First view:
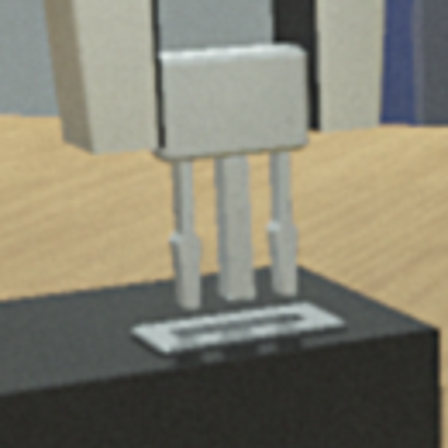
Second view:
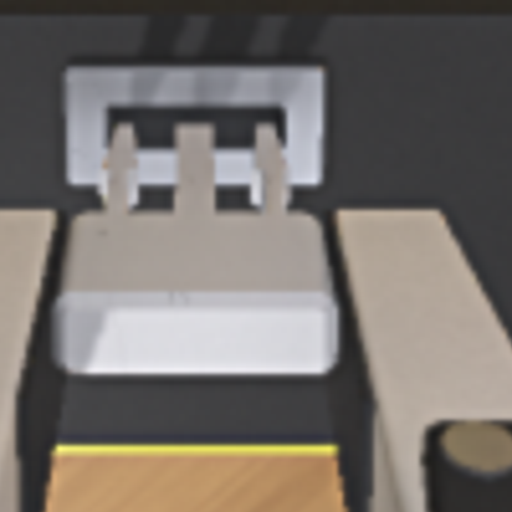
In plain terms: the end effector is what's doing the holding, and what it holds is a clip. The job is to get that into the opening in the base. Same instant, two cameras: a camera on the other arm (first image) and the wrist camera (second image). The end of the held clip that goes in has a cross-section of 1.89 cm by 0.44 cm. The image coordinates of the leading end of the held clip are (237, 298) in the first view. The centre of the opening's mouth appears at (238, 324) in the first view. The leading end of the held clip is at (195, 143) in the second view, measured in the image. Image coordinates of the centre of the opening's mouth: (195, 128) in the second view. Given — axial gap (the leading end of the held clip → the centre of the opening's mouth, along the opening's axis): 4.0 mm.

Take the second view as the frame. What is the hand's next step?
It's lined up and straight, so slide it straight in.
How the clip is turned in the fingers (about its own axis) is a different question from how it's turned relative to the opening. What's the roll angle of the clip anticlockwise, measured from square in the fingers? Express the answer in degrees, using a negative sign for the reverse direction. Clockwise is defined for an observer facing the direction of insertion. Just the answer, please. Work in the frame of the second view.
0
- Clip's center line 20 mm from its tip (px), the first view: (231, 163)
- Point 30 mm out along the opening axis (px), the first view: (229, 122)
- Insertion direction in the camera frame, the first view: [0.02, 0.98, 0.20]
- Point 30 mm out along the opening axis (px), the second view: (195, 271)
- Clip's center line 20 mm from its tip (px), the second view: (195, 237)
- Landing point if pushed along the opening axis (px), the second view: (195, 128)
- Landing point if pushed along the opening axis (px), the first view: (238, 324)
